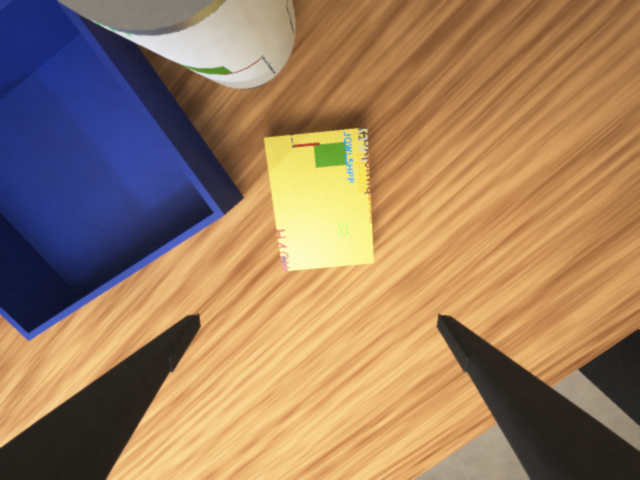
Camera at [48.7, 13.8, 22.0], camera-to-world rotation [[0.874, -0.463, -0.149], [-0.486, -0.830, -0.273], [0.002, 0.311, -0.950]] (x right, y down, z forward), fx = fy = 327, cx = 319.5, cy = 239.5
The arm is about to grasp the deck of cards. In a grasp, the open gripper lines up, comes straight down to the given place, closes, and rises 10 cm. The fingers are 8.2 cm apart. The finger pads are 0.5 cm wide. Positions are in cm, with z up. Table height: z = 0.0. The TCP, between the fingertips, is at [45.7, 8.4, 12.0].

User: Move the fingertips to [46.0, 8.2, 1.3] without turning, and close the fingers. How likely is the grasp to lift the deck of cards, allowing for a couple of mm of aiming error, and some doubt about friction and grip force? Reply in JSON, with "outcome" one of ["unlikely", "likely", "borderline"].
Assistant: {"outcome": "likely"}

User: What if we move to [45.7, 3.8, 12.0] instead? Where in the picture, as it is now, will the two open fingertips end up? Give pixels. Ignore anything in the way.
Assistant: [270, 411] and [483, 411]

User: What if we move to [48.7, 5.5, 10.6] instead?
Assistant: [317, 324] and [523, 324]

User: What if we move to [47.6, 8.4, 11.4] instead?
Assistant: [250, 287] and [480, 287]

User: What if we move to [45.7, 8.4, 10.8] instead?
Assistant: [211, 301] and [425, 302]

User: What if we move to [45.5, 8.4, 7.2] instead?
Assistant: [231, 267] and [399, 267]

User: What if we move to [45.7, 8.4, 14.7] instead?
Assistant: [165, 374] and [471, 374]

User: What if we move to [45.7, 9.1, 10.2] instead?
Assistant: [207, 281] and [414, 281]
